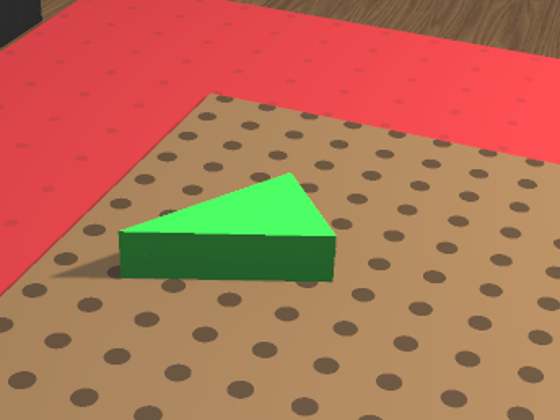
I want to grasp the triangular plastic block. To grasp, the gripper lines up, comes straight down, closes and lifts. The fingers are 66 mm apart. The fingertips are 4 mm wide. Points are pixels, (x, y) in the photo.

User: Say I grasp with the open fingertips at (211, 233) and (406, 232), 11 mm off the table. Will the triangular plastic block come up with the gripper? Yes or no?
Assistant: No
